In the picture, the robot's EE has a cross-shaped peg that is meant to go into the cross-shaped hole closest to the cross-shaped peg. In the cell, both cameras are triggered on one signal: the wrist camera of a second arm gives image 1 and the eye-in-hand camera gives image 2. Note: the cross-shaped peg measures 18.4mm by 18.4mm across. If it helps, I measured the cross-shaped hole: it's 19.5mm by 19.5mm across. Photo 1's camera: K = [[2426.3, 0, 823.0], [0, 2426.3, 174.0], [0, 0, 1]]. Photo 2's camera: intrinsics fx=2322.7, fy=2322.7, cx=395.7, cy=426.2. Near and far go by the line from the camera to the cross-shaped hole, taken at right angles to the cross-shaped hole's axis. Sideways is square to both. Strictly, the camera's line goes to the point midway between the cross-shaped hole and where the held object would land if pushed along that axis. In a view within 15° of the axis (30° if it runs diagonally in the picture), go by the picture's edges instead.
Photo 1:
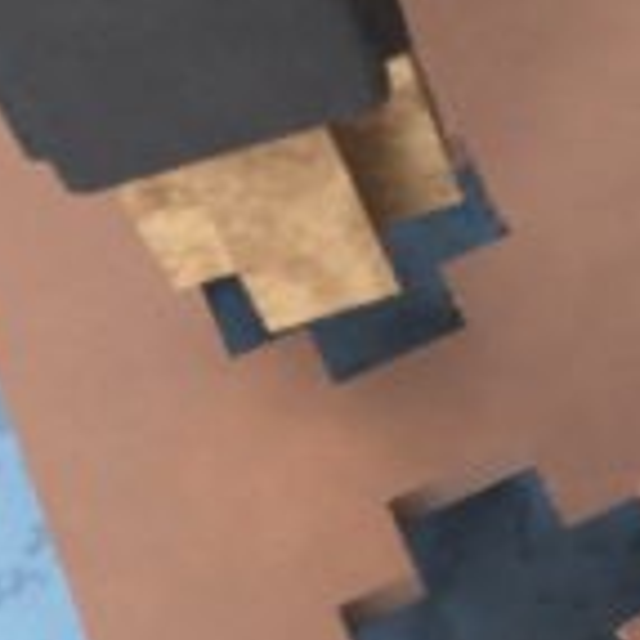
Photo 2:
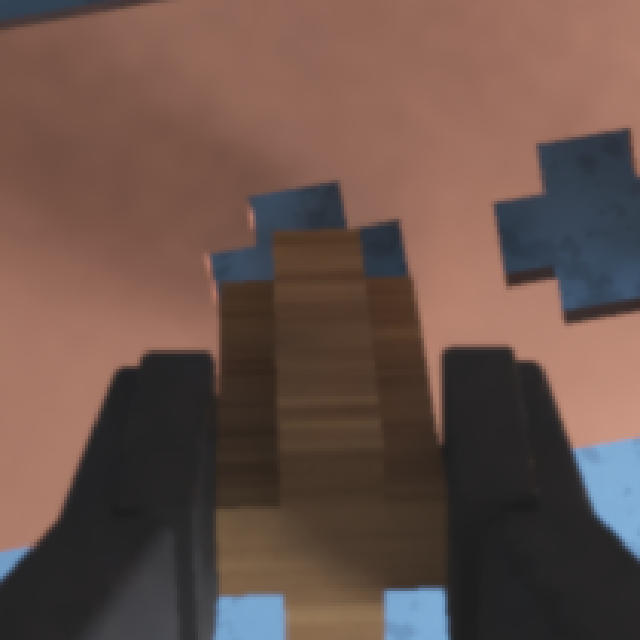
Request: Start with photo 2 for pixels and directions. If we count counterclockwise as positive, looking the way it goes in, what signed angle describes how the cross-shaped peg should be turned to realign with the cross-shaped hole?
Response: 9°
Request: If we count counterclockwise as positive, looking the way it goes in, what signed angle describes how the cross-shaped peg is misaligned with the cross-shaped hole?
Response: -9°
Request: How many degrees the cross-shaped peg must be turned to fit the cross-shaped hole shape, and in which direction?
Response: 9° counterclockwise
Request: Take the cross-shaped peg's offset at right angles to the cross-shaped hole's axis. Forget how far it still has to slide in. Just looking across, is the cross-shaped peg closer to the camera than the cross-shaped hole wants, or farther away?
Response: farther away
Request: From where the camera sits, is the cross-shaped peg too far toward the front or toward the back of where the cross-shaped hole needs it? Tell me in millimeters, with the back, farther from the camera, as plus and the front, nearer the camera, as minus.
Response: +1.1 mm
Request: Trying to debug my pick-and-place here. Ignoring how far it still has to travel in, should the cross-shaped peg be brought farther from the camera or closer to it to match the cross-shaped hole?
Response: Closer
